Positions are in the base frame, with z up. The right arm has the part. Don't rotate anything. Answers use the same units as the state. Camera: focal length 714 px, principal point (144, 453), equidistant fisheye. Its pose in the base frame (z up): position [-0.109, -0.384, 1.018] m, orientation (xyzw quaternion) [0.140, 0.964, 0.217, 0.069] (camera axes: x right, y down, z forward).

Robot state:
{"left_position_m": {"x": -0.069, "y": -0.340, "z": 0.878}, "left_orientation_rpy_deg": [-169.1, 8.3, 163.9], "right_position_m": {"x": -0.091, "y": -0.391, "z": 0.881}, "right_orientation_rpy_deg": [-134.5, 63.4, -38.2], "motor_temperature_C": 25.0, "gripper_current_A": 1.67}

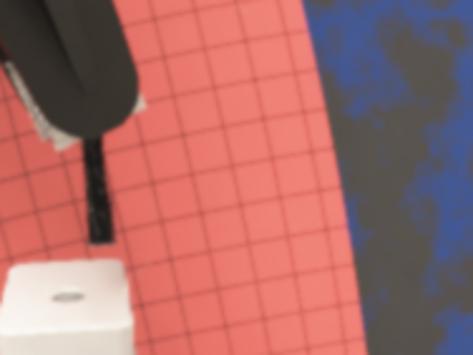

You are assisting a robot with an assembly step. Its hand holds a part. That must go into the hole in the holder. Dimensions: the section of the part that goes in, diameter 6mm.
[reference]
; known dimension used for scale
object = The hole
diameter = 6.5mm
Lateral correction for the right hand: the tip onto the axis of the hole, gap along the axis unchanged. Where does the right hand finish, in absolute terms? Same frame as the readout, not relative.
{"x": -0.084, "y": -0.393, "z": 0.882}
